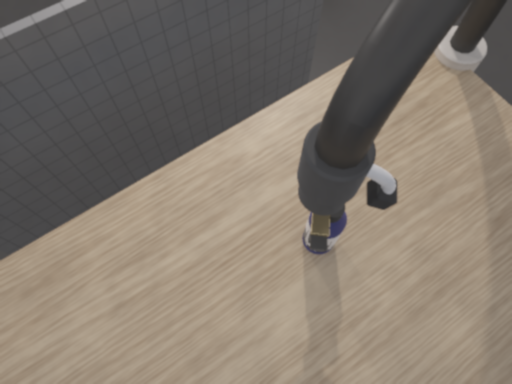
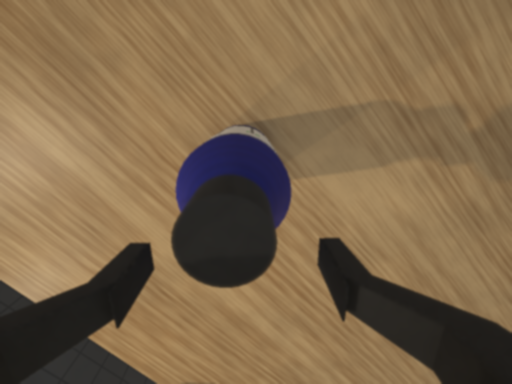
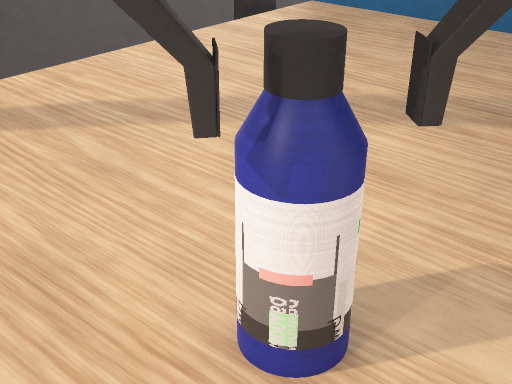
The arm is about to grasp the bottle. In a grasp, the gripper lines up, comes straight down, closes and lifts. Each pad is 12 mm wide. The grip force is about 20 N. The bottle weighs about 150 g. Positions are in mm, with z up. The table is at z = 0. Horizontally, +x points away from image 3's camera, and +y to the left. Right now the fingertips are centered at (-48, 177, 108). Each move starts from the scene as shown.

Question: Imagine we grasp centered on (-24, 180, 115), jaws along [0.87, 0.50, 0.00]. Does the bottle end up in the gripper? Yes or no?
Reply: Yes

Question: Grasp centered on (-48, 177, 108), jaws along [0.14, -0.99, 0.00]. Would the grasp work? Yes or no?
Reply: No

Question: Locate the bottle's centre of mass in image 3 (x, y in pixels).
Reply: (297, 224)

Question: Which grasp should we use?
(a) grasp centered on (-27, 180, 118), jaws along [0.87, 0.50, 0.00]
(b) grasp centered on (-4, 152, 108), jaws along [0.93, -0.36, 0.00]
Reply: (a)

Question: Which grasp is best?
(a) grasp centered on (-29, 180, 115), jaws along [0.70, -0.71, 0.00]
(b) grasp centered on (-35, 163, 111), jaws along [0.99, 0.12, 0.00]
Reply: (a)

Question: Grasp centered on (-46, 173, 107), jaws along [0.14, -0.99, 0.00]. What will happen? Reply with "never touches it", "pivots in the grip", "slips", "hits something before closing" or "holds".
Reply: slips

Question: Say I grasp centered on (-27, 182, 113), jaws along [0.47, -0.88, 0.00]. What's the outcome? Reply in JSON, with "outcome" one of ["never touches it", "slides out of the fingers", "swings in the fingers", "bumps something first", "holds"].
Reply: {"outcome": "holds"}

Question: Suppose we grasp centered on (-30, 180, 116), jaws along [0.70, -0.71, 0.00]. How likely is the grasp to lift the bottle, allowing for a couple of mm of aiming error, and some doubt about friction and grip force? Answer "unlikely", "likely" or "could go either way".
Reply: likely

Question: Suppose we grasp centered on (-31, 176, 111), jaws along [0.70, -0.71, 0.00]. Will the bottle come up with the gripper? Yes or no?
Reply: Yes
